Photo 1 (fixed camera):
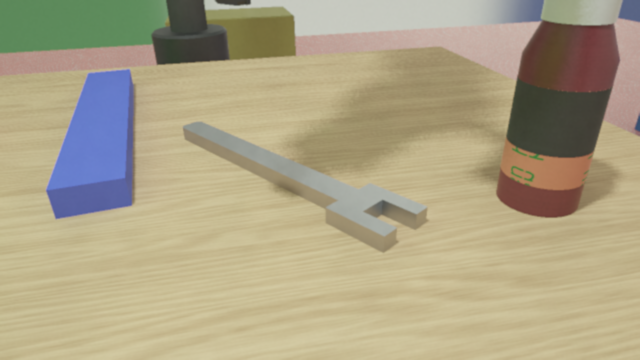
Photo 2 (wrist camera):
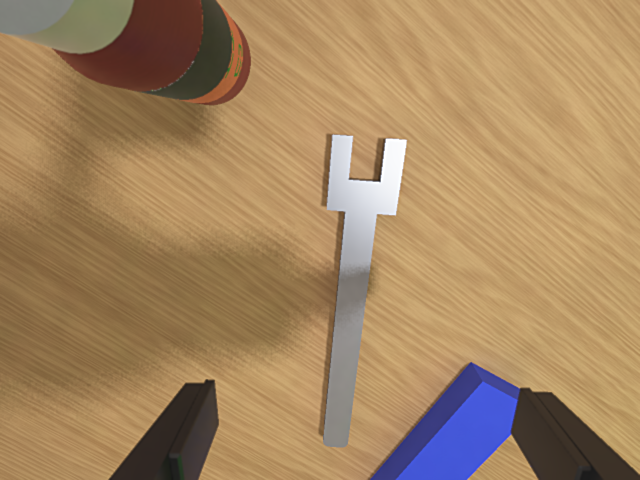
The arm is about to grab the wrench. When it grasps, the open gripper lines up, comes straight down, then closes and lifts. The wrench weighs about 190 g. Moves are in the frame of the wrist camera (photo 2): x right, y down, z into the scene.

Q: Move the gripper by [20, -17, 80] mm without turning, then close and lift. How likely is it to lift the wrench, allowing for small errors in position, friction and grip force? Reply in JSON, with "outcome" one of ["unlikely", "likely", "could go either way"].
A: {"outcome": "unlikely"}
